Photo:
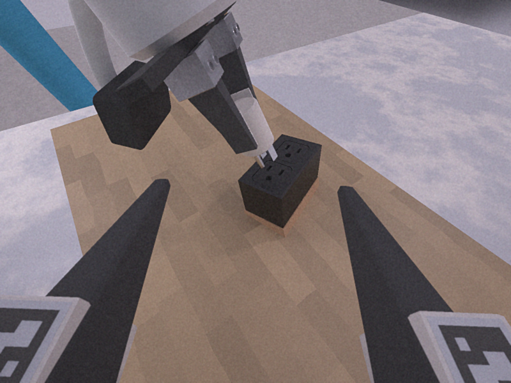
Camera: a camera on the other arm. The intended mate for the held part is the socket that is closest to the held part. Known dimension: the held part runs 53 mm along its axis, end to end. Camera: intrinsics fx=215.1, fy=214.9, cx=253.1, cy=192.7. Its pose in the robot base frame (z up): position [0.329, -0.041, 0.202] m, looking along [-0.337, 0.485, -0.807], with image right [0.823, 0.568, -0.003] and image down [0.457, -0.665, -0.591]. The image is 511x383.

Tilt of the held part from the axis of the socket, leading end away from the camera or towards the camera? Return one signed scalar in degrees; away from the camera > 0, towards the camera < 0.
-1.4
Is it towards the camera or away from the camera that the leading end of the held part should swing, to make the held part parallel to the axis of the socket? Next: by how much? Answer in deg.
Away, 1.4°
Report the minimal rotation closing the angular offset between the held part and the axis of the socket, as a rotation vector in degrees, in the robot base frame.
[-9, 15, -1]
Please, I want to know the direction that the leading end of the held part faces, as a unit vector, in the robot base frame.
[0.40, 0.16, -0.90]
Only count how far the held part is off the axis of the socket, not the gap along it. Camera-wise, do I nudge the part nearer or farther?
nearer
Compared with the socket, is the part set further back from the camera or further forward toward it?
Further back
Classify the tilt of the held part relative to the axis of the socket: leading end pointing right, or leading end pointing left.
Right
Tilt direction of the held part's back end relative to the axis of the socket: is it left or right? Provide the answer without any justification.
Left
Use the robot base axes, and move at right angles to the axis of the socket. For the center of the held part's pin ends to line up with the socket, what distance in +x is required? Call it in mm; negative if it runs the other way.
5
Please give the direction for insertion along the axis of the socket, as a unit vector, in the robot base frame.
[0.15, 0.00, -0.99]
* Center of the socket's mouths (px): [272, 173]
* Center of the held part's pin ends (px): [266, 161]
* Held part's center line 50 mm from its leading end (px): [239, 112]
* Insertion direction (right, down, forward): [0.13, 0.65, 0.75]
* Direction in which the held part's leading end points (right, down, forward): [0.42, 0.61, 0.67]
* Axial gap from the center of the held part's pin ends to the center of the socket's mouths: 12 mm
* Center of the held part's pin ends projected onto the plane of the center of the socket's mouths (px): [267, 171]
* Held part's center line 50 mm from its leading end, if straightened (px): [260, 107]
